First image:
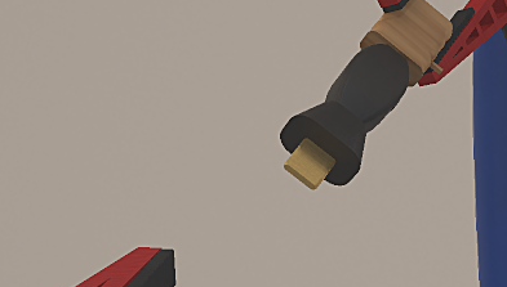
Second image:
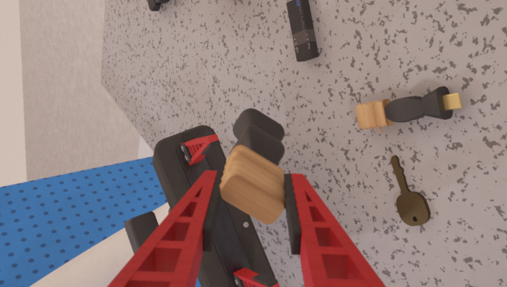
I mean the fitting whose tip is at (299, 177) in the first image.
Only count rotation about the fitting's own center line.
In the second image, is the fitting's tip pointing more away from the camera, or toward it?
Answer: away
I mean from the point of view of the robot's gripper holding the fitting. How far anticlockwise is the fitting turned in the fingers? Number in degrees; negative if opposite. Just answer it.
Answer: -30
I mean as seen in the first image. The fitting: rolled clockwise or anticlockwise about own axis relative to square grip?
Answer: anticlockwise
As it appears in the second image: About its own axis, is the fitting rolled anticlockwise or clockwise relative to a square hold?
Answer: clockwise
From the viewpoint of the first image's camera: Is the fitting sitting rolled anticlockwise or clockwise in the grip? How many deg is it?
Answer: anticlockwise, 30°
